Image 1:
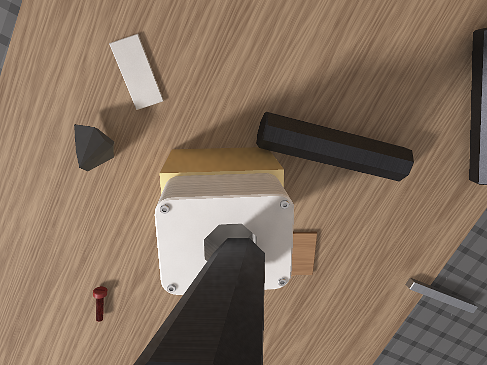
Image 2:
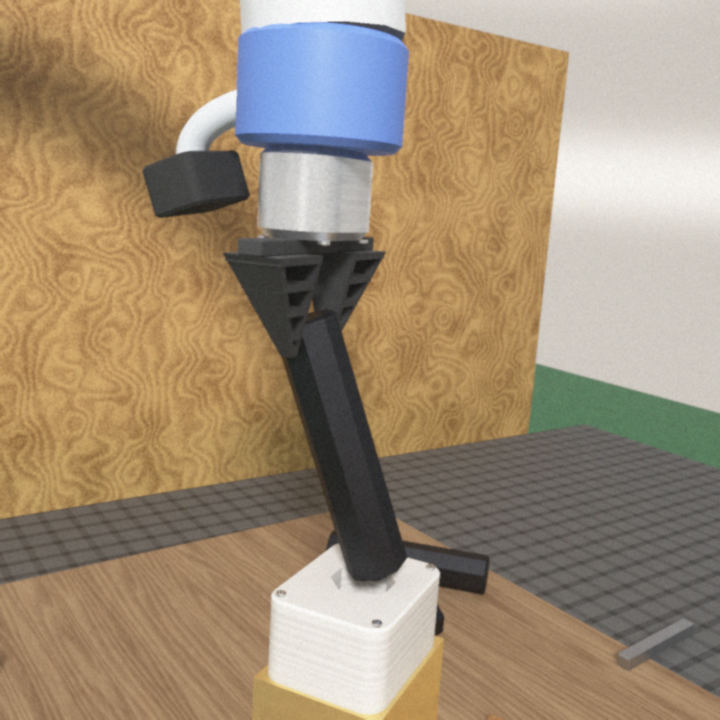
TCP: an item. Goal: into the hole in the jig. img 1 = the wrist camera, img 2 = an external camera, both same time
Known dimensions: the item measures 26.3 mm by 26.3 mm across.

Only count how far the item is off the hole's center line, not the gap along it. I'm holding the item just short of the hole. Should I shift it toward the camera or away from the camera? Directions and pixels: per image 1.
I should shift it toward the camera.

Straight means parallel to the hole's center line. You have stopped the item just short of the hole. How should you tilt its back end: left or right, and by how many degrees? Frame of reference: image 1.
Right, 7°

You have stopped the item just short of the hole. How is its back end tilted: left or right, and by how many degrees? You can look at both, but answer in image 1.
Left, 7°

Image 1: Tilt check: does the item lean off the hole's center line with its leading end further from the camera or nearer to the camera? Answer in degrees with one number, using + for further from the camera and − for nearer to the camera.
18

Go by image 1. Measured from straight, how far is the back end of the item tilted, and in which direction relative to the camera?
18°, toward the camera
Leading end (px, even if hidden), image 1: [239, 262]
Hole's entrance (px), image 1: [230, 248]
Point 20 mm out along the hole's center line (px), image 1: [233, 269]
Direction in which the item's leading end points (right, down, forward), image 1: [0.07, -0.01, 1.00]
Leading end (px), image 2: [378, 567]
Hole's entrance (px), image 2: [363, 579]
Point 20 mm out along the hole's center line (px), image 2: [366, 538]
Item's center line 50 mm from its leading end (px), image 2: [348, 466]
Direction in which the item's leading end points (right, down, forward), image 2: [0.27, 0.94, 0.19]
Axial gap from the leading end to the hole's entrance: 6 mm
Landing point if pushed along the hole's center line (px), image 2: [377, 579]
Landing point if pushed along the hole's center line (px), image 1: [238, 256]

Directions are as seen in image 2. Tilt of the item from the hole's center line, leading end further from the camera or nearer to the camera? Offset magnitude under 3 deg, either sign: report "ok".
ok

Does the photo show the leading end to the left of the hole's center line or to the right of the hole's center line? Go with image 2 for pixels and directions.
Right

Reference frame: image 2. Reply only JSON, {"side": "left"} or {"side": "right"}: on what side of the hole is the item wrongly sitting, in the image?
{"side": "right"}
